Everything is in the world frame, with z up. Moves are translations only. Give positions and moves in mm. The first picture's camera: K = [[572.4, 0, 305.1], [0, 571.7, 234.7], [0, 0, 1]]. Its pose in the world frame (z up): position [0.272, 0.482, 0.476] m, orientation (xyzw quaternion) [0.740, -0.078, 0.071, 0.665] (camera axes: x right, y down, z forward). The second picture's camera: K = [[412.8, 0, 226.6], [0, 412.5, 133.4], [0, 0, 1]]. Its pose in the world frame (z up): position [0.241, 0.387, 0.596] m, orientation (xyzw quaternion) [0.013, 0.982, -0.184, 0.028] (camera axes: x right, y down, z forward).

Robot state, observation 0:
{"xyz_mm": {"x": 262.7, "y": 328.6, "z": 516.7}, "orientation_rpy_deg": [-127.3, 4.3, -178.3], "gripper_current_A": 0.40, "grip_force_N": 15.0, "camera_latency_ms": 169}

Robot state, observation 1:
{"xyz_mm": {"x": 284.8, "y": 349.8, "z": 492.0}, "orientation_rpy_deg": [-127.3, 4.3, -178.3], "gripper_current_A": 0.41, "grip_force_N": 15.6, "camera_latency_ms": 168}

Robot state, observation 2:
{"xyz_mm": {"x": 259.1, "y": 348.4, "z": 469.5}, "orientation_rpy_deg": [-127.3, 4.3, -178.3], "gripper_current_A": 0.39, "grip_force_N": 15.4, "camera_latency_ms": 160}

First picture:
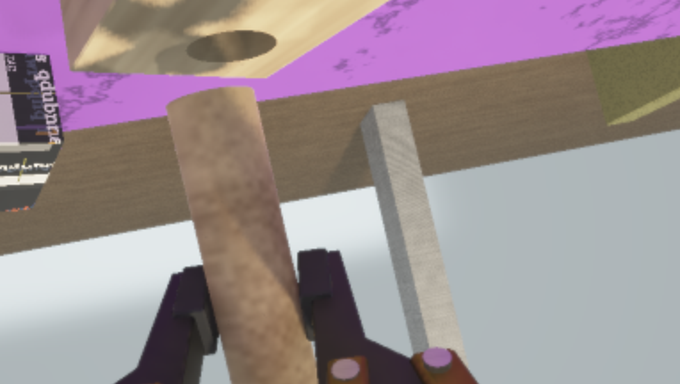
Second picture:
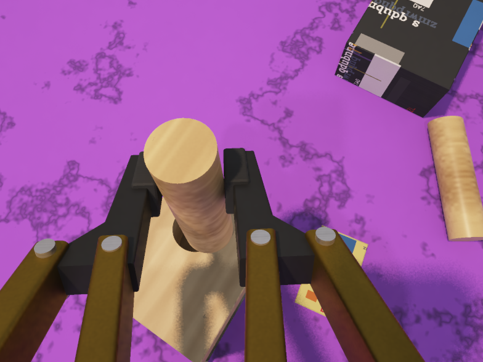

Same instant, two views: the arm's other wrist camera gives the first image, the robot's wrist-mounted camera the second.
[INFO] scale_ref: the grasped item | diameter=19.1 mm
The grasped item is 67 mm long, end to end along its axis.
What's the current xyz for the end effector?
{"x": 259.1, "y": 348.4, "z": 469.5}
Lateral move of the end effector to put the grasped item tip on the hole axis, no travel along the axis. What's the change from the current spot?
{"x": 6.0, "y": -3.4, "z": 0.1}
